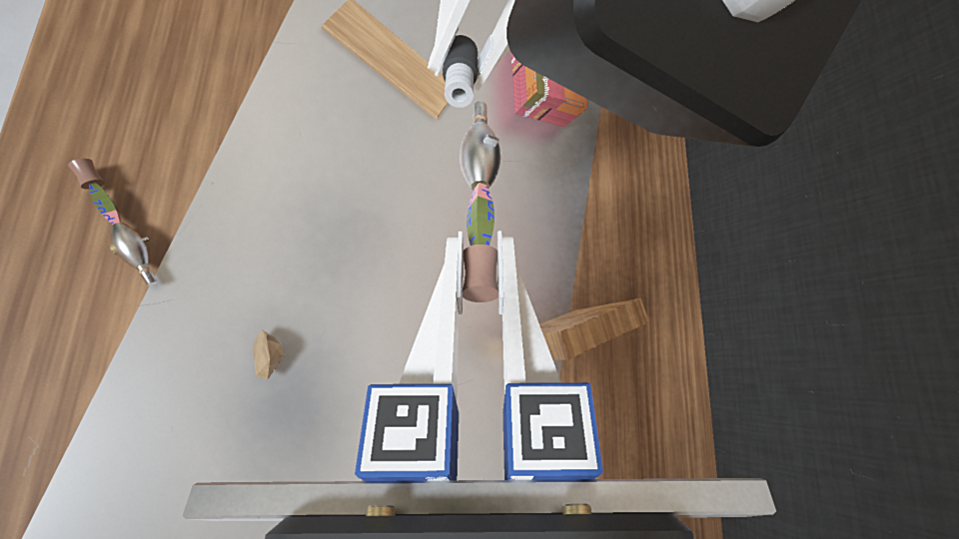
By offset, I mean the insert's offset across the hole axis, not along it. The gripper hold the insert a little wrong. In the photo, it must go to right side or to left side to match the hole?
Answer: Left side

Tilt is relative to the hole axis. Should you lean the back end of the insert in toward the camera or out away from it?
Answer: toward

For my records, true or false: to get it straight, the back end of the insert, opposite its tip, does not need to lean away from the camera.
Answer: True

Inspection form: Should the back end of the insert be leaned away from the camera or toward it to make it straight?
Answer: The back end should be leaned 3.9° toward the camera.

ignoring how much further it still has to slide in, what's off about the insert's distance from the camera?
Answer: it's too close

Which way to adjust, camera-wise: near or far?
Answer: Far.
